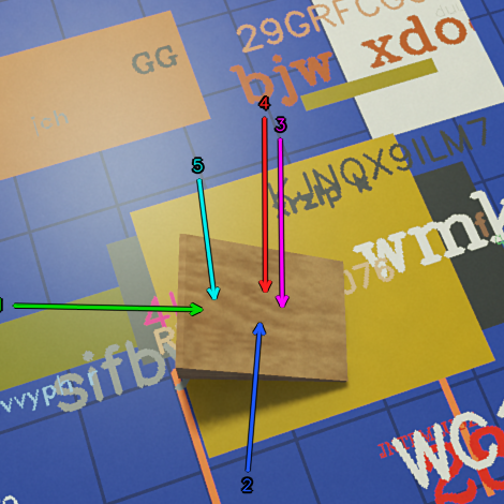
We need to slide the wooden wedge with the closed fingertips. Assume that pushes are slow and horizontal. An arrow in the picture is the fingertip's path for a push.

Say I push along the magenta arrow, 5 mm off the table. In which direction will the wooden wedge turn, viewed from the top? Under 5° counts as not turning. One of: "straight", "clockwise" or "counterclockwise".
clockwise
